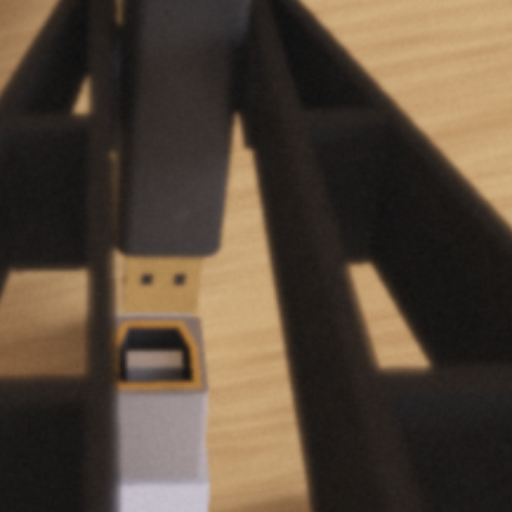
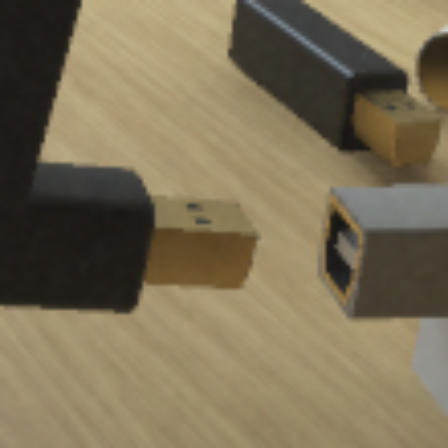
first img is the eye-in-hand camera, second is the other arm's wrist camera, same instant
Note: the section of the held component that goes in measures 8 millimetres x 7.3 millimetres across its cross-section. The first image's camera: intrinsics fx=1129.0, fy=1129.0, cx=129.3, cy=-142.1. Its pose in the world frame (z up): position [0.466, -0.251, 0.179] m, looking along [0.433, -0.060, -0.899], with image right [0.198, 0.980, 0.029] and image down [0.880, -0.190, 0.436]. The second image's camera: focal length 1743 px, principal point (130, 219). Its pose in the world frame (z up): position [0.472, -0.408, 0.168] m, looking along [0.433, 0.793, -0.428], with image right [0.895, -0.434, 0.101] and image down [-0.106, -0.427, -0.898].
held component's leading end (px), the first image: (158, 287)
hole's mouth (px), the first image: (154, 354)
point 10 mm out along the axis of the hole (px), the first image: (157, 291)
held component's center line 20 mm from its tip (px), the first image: (168, 157)
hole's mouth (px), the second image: (340, 252)
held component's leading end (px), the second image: (242, 248)
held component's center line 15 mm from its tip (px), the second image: (109, 239)
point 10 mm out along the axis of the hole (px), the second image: (254, 254)
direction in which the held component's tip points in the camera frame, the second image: [0.96, 0.07, 0.27]
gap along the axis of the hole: 11.4 mm
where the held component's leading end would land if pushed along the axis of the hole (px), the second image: (341, 246)
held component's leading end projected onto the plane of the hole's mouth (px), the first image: (156, 359)

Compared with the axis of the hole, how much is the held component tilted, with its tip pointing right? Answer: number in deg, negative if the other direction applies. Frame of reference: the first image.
-2

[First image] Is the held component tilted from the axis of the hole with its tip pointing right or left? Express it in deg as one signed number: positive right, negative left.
-2

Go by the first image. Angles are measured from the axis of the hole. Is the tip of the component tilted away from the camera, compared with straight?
Yes

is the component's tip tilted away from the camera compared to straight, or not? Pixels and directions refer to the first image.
yes
